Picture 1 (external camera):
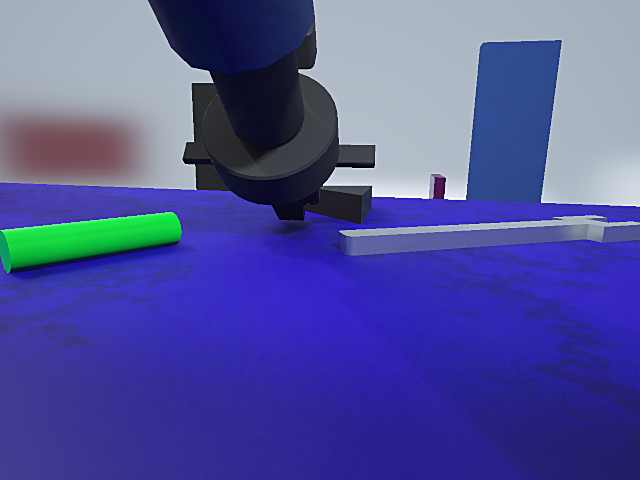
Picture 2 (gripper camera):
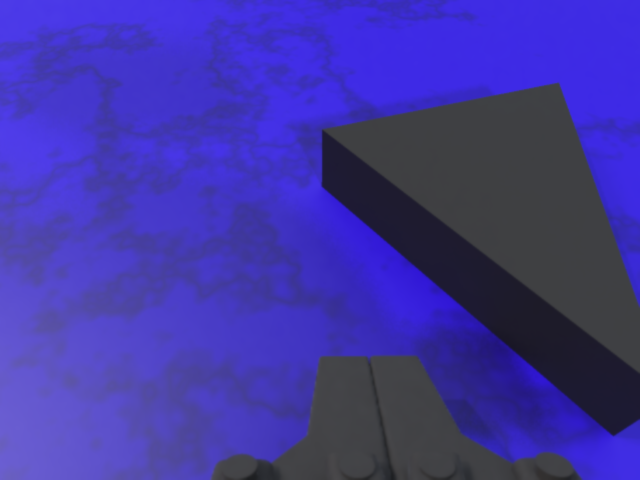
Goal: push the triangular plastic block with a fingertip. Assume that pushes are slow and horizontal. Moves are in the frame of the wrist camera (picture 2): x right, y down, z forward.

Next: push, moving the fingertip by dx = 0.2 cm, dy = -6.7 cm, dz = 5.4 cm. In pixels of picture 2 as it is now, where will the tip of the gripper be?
(358, 131)

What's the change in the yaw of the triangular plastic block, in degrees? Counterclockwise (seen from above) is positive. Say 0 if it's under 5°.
-21
